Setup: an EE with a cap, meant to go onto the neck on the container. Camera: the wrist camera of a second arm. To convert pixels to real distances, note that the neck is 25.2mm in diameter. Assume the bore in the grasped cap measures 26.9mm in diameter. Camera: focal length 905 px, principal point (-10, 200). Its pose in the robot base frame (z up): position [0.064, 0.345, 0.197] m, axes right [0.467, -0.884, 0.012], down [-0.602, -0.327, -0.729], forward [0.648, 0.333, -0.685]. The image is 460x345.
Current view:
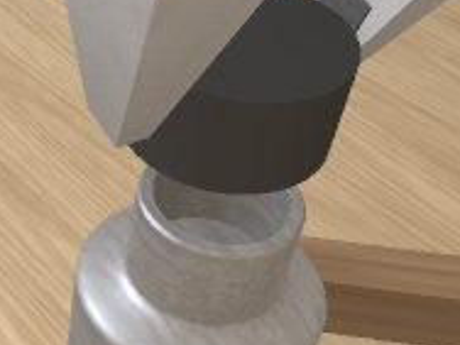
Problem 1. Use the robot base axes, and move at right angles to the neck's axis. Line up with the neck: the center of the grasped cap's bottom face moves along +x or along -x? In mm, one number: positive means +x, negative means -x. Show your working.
Move right ≈ 2.3 mm, along [0.15, -0.99, 0.00]
Move to the far side ≈ -2.6 mm, along [0.99, 0.15, 0.00]
x: 2.3 × 0.15 + -2.6 × 0.99 = -2.2 mm
Answer: -2.2
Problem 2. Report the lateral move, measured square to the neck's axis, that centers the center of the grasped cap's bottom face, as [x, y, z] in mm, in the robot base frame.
[-2.3, -2.7, 0.0]
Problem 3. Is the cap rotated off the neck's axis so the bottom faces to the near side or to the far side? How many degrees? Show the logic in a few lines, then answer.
If it were straight, the cap would be seen about 53° from end-on
It's seen about 53° from end-on
Its top leans 53 - 53 = 0°
Answer: 0 degrees
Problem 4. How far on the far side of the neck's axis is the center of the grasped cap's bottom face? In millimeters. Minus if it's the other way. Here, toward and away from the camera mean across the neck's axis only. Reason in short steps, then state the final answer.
Bottom at (222, 125), neck at (221, 195)
Gap along the axis ≈ 10.9 mm
Pushed straight on, it lands at (208, 181)
Its miss has a component of 11.3 px to the far side
Scale that way ≈ 4.3 px/mm
Offset = 11.3 / 4.3 = 2.6 mm
Answer: 2.6
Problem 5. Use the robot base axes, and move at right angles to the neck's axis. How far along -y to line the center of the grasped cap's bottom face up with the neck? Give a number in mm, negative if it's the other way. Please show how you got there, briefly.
Move right ≈ 2.3 mm, along [0.15, -0.99, 0.00]
Move to the far side ≈ -2.6 mm, along [0.99, 0.15, 0.00]
y: 2.3 × -0.99 + -2.6 × 0.15 = -2.7 mm
Answer: 2.7
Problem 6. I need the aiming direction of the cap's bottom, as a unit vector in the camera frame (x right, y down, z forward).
[-0.01, 0.73, 0.68]
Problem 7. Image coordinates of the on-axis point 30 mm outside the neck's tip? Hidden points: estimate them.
(264, 24)
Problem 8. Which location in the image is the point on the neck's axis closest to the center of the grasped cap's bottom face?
(235, 139)
